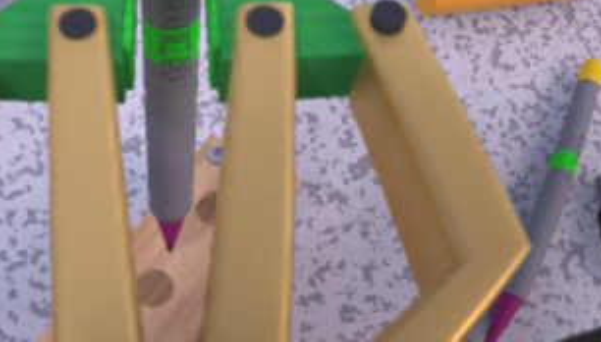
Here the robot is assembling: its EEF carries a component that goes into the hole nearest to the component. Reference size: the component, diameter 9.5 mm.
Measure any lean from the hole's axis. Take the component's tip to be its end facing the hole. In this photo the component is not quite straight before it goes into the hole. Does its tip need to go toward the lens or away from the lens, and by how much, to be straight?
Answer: Away from the lens, 10°
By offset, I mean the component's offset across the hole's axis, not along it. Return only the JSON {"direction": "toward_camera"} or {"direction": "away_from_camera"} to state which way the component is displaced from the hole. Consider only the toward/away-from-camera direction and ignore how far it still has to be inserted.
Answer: {"direction": "away_from_camera"}
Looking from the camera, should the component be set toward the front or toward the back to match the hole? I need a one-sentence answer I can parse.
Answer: It should be set toward the front.
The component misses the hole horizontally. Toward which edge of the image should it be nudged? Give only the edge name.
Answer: left
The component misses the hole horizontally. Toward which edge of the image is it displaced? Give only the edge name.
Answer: right
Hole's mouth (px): (153, 288)
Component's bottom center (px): (170, 250)
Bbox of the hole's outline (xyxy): [131, 269, 174, 307]
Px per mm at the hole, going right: 4.2
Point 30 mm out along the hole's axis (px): (149, 246)
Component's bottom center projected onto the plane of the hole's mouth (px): (170, 257)
